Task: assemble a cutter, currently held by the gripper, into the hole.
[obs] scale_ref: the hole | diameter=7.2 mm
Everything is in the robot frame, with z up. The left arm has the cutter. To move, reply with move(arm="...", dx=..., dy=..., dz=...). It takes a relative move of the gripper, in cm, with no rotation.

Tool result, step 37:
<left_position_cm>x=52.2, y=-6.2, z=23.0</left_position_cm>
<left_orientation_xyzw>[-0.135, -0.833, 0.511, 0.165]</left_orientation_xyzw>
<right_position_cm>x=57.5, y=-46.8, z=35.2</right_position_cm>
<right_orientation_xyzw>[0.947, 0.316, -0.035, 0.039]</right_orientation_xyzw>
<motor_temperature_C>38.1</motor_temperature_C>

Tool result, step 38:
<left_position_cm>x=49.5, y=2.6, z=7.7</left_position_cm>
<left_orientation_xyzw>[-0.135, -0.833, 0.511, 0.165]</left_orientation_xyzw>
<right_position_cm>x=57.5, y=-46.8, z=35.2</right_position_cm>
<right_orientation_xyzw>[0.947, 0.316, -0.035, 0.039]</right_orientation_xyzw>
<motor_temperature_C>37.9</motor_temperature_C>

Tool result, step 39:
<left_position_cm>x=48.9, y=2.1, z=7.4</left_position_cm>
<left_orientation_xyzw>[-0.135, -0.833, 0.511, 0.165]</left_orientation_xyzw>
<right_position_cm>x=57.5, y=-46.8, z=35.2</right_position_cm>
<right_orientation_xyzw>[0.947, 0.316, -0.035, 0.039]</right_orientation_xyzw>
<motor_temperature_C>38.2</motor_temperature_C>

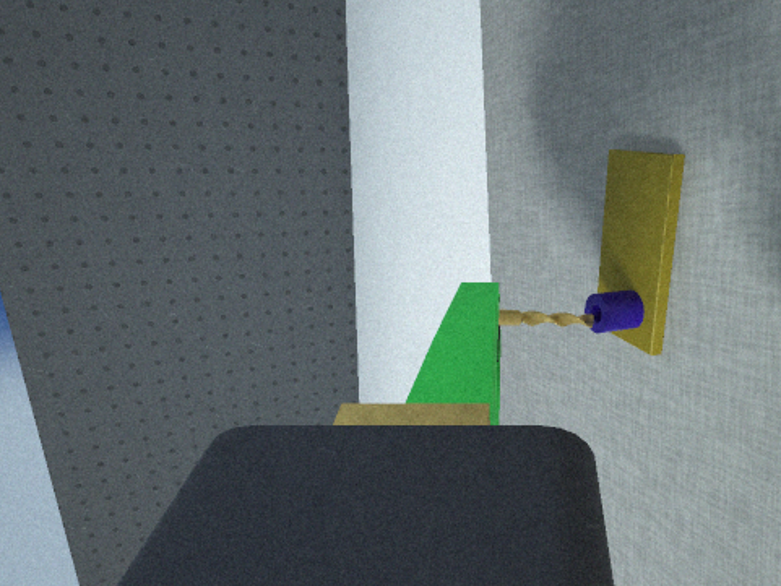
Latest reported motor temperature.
38.2 C
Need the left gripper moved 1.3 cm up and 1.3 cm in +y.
move(arm="left", dx=0.0, dy=1.3, dz=1.3)
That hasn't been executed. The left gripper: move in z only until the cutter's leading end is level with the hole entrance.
move(arm="left", dx=0.0, dy=0.0, dz=-0.3)
